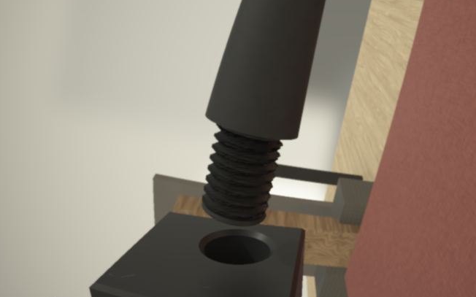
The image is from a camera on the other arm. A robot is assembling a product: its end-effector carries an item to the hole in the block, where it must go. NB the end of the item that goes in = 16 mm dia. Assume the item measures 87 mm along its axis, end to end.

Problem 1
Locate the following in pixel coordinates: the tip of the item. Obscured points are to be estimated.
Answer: (233, 211)
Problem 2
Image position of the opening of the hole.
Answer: (237, 245)
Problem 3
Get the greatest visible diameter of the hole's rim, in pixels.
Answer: 67
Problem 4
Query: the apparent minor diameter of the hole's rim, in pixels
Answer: 31
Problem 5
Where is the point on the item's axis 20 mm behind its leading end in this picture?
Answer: (250, 131)
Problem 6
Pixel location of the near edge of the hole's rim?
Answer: (237, 262)
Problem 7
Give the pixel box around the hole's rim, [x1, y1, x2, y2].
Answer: [203, 231, 270, 261]
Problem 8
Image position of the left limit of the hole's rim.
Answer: (203, 244)
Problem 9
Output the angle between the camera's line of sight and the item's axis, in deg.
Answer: 66
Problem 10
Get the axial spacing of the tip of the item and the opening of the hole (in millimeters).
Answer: 11.6
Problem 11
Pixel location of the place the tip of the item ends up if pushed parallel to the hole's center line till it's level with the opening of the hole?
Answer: (233, 254)
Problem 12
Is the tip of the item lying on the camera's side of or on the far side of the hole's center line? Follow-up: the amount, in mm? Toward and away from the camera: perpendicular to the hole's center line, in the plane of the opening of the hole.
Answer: 4.9 mm to the camera's side
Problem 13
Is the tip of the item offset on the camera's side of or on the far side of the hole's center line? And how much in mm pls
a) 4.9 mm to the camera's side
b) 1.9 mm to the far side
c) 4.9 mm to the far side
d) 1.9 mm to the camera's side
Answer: a
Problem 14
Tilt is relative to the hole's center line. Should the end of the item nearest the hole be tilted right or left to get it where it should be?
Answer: right
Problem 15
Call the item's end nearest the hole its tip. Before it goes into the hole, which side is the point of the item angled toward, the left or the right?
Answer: It's angled toward the left.
